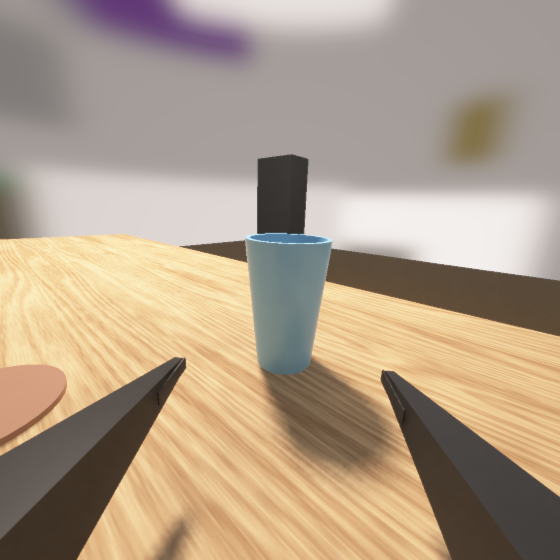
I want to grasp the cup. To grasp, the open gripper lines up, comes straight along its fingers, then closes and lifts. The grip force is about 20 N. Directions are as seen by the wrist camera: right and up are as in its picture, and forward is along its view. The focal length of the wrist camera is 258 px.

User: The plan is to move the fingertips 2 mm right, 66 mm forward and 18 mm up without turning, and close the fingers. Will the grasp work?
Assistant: No.

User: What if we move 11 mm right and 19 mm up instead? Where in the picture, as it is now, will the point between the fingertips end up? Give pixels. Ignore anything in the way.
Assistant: [304, 329]

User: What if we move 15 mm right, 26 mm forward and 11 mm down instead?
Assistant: [307, 371]
